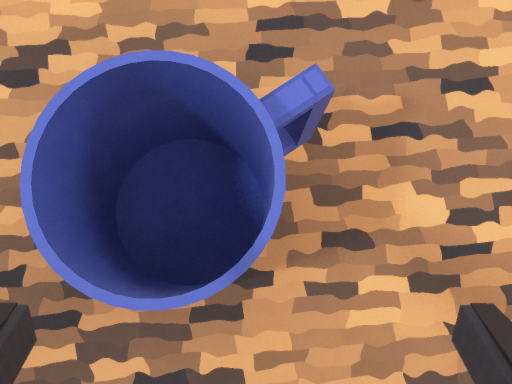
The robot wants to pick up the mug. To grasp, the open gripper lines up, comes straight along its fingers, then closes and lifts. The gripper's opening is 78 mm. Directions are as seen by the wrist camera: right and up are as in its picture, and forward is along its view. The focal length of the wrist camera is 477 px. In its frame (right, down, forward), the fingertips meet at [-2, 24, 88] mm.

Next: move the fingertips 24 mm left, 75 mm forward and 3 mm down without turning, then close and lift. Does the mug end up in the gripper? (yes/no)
no
